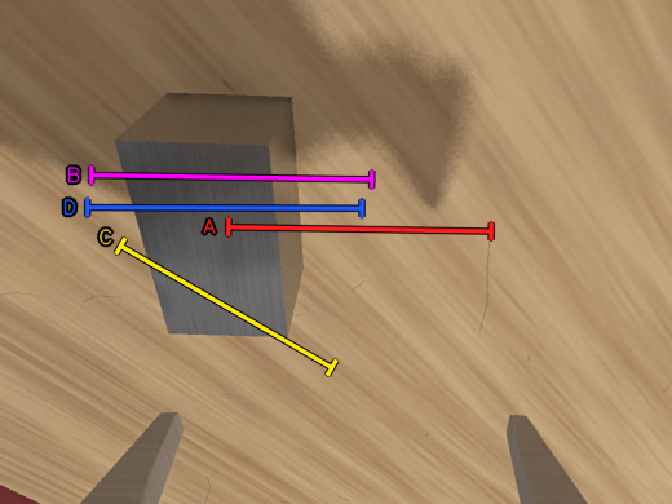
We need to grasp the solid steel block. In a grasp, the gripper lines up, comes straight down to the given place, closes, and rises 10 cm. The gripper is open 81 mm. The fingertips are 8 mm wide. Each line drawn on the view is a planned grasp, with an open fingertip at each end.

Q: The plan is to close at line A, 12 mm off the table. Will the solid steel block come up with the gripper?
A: No
